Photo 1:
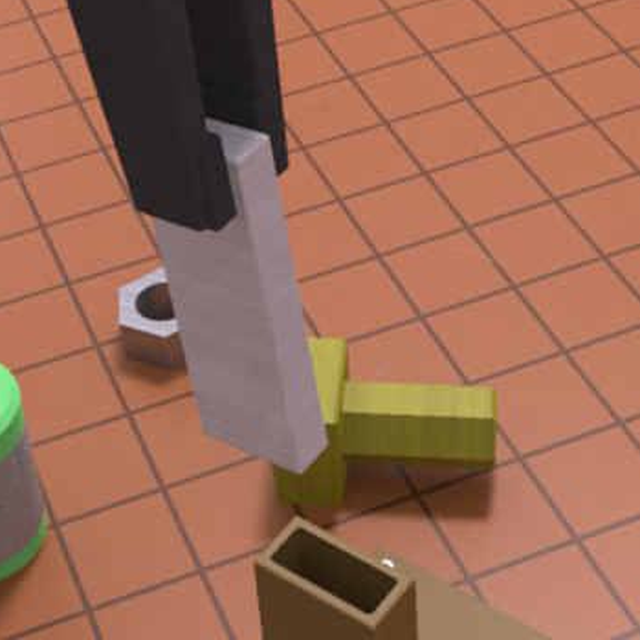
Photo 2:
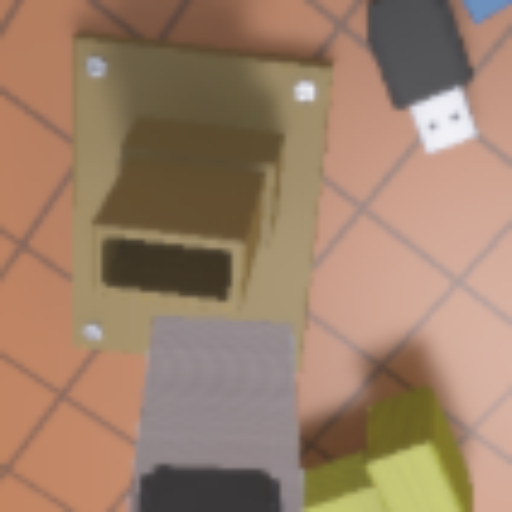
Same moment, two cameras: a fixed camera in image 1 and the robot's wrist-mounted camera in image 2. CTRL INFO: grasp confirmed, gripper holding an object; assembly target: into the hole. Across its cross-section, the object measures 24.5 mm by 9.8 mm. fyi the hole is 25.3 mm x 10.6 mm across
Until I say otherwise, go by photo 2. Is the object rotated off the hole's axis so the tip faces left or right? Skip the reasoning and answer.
left
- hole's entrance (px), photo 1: [333, 569]
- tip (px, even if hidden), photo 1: [265, 441]
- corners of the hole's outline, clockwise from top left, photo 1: [298, 525], [400, 580], [370, 616], [267, 559]
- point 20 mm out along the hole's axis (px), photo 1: [328, 503]
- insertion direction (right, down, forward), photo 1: [0.10, 0.81, 0.58]
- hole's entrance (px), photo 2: [166, 268]
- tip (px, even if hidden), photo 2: [222, 342]
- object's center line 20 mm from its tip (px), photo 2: [220, 396]
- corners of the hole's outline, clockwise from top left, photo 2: [102, 235], [233, 251], [229, 301], [102, 286]
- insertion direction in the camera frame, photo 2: [0.09, -0.57, 0.81]
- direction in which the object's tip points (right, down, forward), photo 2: [-0.02, -0.58, 0.81]
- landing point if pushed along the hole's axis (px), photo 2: [240, 277]
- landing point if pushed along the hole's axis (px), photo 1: [276, 538]
